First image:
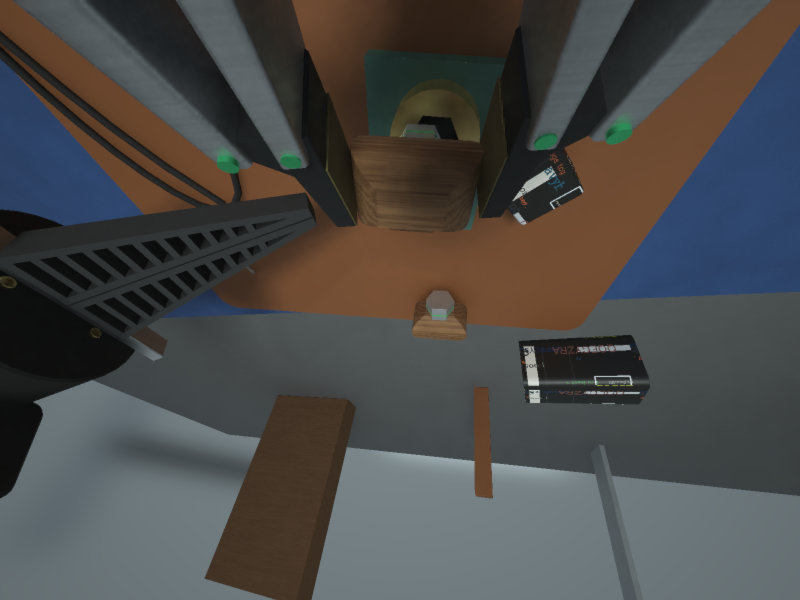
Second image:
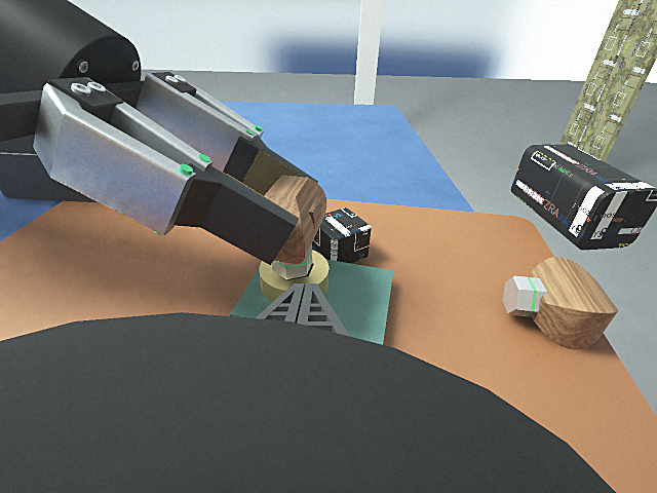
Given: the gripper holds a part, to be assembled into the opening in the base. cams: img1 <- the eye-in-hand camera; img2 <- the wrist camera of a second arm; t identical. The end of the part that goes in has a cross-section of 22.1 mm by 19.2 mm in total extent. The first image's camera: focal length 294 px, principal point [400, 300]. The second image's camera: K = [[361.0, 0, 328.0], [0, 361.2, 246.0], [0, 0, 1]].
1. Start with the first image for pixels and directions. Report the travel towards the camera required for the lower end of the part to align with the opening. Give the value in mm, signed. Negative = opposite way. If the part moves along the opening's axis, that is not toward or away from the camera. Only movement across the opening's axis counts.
2
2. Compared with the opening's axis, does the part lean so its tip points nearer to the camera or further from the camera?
further
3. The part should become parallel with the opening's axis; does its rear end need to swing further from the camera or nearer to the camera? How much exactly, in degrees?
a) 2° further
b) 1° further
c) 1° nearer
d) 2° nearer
a
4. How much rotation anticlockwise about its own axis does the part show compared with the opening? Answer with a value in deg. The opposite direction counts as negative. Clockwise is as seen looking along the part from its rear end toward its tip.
1
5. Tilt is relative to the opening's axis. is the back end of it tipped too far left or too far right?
right
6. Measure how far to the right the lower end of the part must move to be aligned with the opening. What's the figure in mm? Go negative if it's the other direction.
6
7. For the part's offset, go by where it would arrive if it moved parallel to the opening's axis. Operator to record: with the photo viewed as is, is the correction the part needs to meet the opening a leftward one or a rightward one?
Rightward
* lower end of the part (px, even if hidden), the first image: [419, 147]
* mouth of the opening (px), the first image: [433, 141]
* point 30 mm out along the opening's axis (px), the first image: [428, 178]
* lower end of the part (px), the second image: [292, 267]
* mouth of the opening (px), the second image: [294, 267]
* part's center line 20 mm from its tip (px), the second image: [291, 236]
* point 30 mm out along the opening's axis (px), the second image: [292, 221]
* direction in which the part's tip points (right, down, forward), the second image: [-0.01, 0.84, 0.55]
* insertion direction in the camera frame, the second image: [-0.03, 0.81, 0.58]
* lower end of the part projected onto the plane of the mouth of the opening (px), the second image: [292, 273]
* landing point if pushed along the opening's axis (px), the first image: [420, 143]
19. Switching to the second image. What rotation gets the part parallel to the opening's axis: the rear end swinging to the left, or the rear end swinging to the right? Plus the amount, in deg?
1° right
